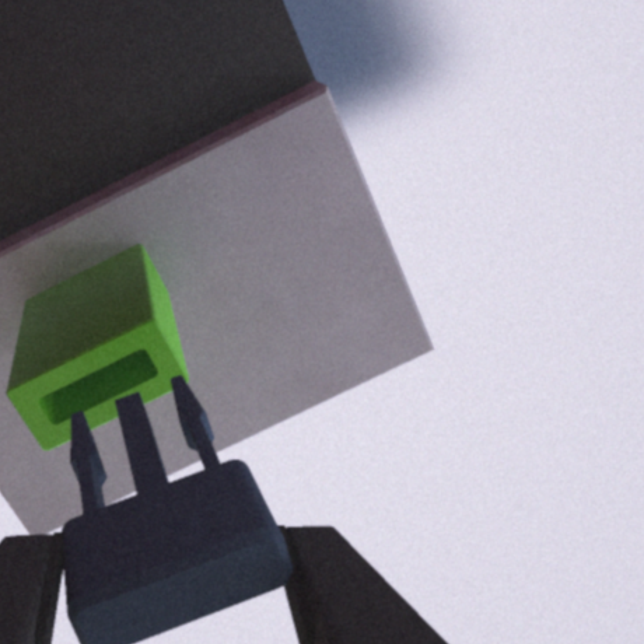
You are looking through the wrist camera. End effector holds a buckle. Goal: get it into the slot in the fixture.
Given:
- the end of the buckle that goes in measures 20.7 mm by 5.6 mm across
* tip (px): (131, 409)
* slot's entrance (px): (98, 387)
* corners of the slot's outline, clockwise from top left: (36, 400), (144, 346), (160, 374), (53, 426)
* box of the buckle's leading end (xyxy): [70, 374, 192, 443]
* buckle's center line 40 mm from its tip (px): (176, 569)
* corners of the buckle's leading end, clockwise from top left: (70, 414), (181, 374), (192, 403), (82, 443)
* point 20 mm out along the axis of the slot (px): (99, 448)
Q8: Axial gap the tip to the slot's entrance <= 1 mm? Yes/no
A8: no
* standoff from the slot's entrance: 12.8 mm
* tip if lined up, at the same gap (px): (98, 424)
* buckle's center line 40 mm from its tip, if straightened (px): (147, 582)
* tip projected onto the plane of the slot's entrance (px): (128, 373)
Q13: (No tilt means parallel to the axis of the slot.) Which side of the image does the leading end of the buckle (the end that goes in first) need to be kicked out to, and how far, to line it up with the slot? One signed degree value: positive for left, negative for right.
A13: -5°
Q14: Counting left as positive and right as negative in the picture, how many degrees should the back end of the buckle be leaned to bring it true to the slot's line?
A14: 5°
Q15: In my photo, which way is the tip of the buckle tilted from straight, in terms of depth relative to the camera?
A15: Away from the camera
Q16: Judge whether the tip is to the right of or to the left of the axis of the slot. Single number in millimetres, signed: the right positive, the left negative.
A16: +5.4
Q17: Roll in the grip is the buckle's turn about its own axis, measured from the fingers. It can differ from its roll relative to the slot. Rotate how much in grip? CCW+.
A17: -17°
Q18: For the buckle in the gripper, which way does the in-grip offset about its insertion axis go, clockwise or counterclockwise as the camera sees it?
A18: counterclockwise
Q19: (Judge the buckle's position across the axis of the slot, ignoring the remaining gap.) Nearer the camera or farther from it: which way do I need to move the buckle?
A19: Farther from it.
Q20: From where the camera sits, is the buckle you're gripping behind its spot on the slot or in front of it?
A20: In front
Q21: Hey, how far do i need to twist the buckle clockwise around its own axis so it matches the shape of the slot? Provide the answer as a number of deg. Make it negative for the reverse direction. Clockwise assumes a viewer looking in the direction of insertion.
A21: -9
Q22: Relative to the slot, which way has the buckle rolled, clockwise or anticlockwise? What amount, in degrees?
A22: clockwise, 9°
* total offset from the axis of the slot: 5.9 mm
